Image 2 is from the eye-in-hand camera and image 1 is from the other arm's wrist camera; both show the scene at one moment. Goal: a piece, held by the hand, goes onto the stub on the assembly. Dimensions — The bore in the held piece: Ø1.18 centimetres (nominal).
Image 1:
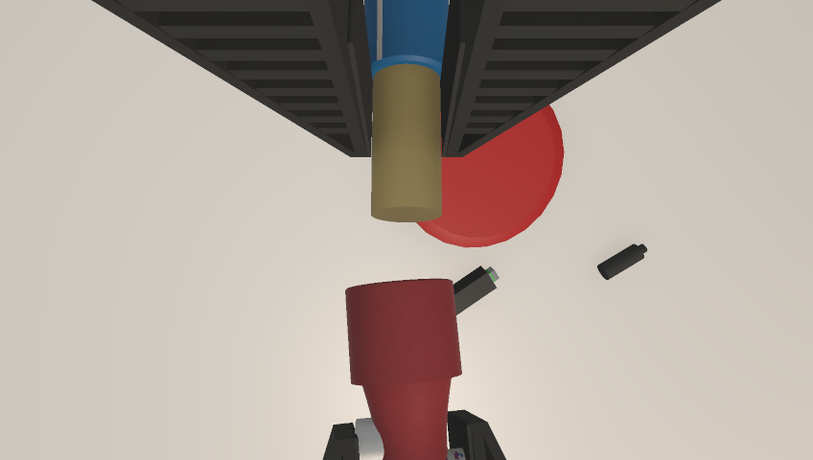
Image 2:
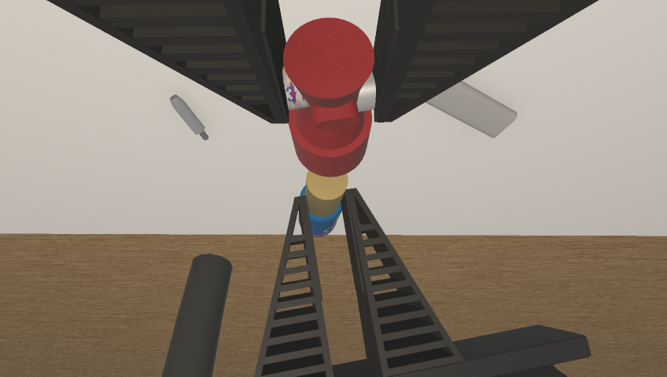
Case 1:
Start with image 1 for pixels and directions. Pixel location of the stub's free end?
x=406, y=215
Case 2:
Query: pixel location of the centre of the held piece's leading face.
x=399, y=284
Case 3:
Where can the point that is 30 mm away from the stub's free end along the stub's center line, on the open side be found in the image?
x=406, y=412
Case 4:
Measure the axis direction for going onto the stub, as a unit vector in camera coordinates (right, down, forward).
[0.00, -0.98, 0.19]
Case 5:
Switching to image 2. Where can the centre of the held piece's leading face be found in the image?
x=330, y=142
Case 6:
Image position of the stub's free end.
x=327, y=179
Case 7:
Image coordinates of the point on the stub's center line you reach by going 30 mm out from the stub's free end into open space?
x=337, y=138
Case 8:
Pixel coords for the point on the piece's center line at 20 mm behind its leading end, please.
x=329, y=107
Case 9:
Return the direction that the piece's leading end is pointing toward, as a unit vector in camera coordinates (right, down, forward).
[0.00, 0.26, 0.97]
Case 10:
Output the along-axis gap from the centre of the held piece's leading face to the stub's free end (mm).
10.6
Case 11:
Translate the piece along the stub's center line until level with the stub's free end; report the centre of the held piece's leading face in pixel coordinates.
x=327, y=156
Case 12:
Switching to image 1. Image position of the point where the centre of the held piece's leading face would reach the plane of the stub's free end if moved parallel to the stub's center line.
x=399, y=223
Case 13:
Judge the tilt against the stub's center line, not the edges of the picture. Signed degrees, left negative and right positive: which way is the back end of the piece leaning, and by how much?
+4.8°
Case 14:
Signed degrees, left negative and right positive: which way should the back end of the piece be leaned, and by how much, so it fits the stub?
-4.8°
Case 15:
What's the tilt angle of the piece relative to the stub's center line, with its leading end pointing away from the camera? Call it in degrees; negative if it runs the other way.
-0.7
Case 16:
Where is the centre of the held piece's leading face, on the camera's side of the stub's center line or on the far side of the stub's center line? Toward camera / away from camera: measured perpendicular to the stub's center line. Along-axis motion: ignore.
Far side
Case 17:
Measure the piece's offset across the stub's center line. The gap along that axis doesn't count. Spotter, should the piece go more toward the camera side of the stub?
Yes
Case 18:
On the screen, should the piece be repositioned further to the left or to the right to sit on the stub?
It should be repositioned further to the right.
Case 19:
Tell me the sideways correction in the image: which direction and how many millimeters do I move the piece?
Right, 1.2 mm
